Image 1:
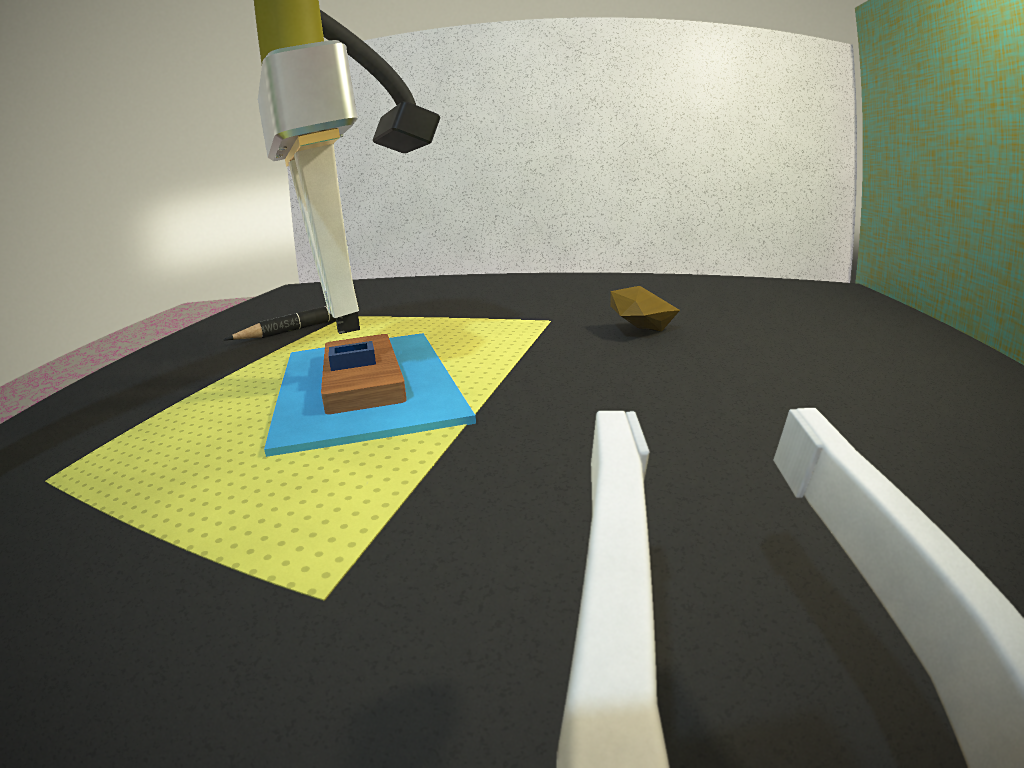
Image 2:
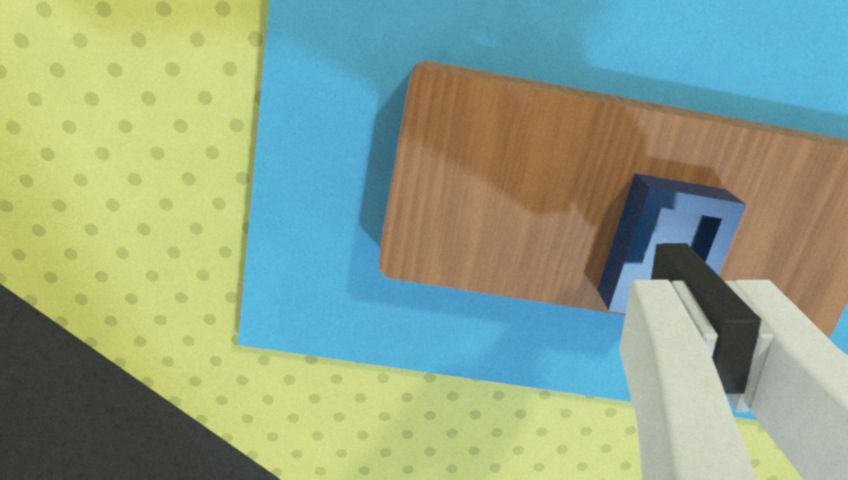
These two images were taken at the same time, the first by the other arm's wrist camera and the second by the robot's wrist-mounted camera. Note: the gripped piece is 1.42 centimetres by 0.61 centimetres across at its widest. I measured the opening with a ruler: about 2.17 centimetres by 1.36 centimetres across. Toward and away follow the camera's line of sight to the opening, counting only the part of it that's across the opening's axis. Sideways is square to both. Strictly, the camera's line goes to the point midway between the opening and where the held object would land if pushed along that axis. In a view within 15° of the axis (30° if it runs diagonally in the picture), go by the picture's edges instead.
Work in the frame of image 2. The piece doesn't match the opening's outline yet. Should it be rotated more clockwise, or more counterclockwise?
It should be rotated more clockwise.

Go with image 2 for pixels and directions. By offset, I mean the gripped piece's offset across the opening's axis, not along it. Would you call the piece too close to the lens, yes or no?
Yes

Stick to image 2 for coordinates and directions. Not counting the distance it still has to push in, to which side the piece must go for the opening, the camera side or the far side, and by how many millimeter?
To the far side, 4.9 mm.

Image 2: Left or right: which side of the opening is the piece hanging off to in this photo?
left

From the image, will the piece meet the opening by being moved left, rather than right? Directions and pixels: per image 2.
No
